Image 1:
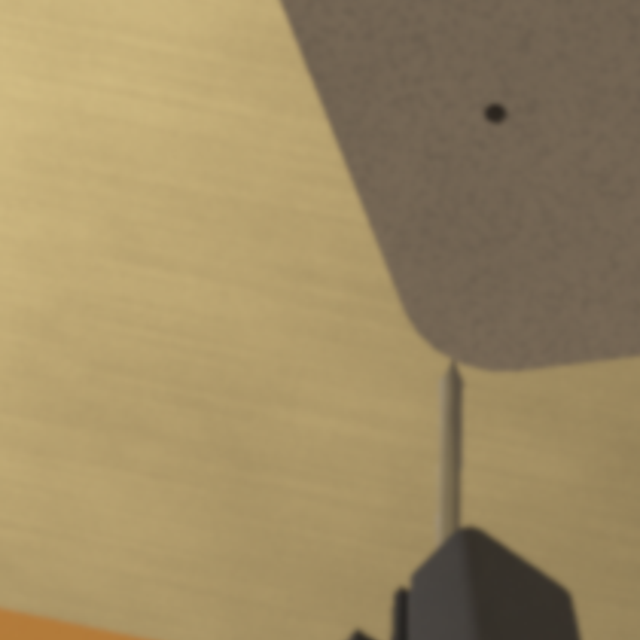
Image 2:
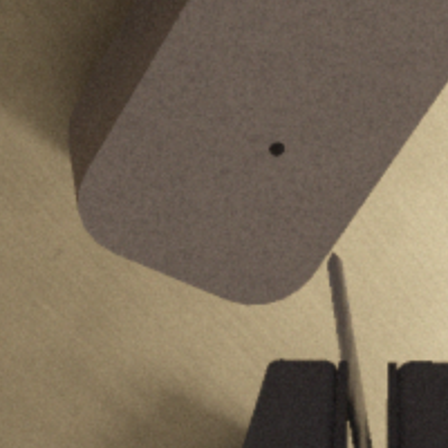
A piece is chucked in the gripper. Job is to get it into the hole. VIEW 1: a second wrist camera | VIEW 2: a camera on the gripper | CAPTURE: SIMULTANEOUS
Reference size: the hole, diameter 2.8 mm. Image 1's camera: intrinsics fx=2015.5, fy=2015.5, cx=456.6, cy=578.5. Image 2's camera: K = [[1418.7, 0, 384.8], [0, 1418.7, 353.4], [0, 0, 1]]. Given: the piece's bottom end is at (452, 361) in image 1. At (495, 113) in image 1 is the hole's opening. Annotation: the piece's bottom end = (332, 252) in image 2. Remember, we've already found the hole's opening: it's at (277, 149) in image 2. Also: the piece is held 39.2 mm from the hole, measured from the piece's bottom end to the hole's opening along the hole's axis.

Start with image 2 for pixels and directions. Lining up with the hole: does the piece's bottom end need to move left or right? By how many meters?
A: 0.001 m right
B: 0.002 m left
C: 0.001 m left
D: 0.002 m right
B
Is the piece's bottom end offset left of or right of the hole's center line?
right
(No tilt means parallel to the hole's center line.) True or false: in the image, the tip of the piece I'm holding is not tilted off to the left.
True
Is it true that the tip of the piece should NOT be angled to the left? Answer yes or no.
no
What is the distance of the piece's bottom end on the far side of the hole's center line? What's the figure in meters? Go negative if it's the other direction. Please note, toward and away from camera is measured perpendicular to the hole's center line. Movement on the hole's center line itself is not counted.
-0.003
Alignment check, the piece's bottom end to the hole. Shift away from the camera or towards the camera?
away
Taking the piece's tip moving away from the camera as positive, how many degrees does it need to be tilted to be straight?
-7°
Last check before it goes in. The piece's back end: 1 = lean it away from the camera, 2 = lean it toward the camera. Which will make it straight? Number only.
1
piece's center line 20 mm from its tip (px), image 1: (449, 491)
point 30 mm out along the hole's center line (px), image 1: (451, 279)
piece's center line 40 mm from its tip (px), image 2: (355, 402)
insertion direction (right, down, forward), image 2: [-0.24, -0.58, 0.78]
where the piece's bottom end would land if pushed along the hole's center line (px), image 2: (283, 131)
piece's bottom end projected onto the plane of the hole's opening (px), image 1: (510, 138)
